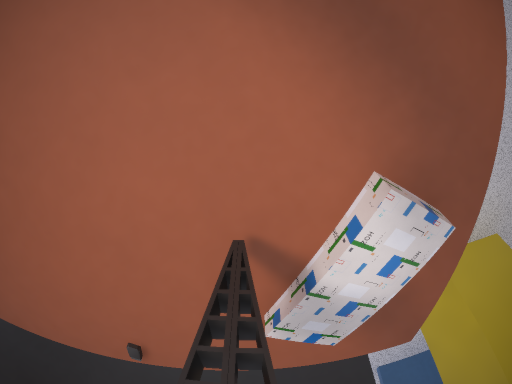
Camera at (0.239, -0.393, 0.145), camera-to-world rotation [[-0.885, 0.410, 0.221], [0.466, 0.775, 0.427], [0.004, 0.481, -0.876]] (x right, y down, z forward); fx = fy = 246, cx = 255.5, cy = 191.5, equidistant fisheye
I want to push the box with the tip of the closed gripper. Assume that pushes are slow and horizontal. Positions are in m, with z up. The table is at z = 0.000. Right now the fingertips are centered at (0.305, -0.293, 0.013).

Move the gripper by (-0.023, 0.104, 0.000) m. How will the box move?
It slides, and turns counterclockwise by about 25° (seen from above).

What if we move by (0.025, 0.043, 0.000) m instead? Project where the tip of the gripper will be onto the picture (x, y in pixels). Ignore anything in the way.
(239, 291)

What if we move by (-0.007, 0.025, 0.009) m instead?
(264, 275)

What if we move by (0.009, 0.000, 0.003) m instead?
(228, 255)

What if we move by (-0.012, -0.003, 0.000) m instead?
(251, 240)
